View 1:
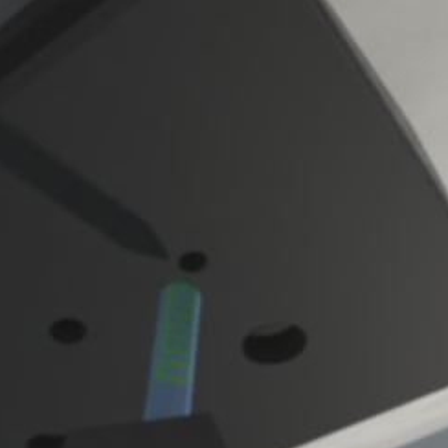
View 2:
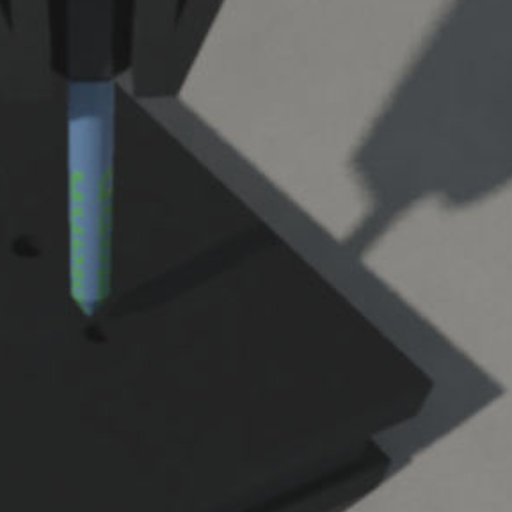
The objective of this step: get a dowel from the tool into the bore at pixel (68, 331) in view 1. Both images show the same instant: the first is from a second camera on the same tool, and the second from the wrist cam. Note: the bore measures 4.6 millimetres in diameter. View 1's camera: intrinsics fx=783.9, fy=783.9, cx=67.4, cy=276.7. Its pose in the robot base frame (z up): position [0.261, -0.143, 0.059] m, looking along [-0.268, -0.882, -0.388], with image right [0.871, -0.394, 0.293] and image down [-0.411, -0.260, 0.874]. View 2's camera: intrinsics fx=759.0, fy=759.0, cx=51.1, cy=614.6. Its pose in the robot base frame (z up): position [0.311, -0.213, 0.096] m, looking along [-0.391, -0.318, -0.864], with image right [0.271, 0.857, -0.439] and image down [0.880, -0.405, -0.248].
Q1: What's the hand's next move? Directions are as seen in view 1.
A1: Swing the dowel's back end 11 degrees right, pivoting on its leading end. Move the dowel 13.3 mm left and 9.0 mm farther from the camera. Then push it straight in.
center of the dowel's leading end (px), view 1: [182, 279]
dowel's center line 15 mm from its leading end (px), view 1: [169, 393]
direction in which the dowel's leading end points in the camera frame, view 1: [0.18, -0.72, 0.67]
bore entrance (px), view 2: [29, 245]
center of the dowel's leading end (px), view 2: [90, 313]
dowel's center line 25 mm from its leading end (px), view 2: [91, 39]
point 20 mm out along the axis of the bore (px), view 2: [18, 63]
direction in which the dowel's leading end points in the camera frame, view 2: [0.04, 0.64, 0.77]
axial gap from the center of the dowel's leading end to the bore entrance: 1.6 mm
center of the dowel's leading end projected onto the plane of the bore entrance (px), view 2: [90, 324]
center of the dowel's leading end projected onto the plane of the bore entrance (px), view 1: [181, 269]
